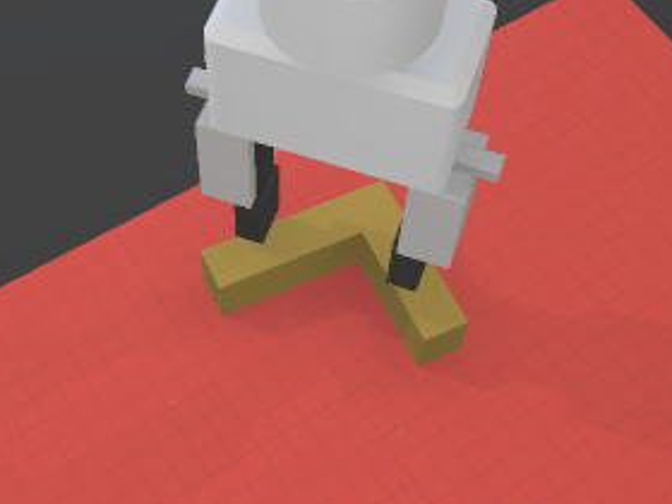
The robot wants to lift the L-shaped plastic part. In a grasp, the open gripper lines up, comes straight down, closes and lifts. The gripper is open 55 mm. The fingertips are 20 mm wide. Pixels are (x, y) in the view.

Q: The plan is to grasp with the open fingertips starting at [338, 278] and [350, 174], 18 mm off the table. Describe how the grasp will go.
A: It's held firmly, and lifts cleanly.
